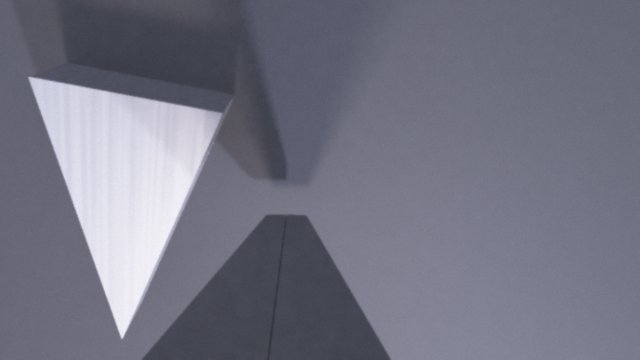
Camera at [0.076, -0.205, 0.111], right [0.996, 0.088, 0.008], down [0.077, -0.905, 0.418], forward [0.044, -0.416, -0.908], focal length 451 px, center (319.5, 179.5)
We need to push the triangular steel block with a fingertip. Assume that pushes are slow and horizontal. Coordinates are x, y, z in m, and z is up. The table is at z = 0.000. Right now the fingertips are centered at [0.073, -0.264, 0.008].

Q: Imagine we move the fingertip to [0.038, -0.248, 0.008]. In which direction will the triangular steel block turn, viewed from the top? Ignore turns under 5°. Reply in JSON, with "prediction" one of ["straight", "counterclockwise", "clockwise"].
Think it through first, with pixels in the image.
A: The push goes from [286, 220] to [146, 151].
In the image, it goes mostly left.
The center of mass is at [137, 176].
The push's line passes above the center of mass.
Pushing left, above the center of mass, turns it counterclockwise.
Answer: {"prediction": "counterclockwise"}

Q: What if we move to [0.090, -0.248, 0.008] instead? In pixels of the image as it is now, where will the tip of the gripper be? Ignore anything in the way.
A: [355, 168]

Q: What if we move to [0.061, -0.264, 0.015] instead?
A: [233, 230]

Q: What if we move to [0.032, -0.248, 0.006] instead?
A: [126, 147]

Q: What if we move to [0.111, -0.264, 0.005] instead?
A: [426, 225]
